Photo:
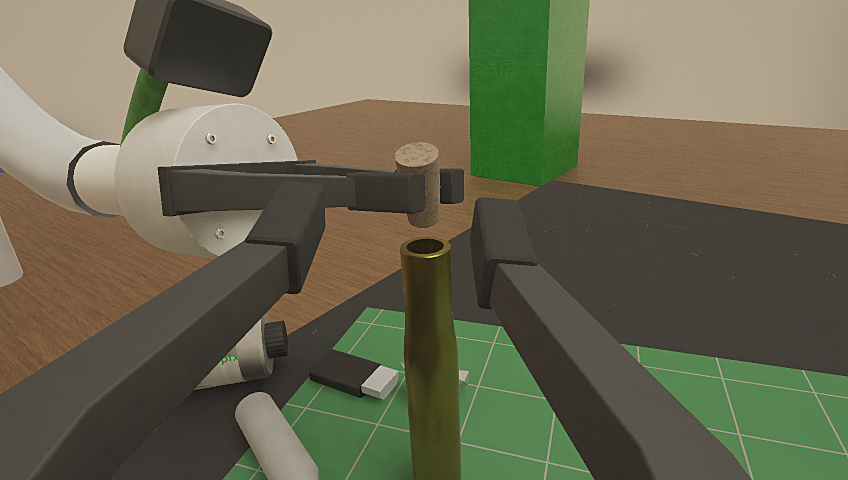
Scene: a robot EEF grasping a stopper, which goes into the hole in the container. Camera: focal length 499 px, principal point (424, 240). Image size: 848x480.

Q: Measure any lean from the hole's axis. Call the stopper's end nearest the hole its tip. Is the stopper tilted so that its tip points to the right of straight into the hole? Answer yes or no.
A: yes

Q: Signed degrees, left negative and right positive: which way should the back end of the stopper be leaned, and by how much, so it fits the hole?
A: +3°

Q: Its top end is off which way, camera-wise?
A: Toward the camera.

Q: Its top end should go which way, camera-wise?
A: Away from the camera.

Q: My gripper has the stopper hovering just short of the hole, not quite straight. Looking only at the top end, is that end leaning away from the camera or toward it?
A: Toward the camera.
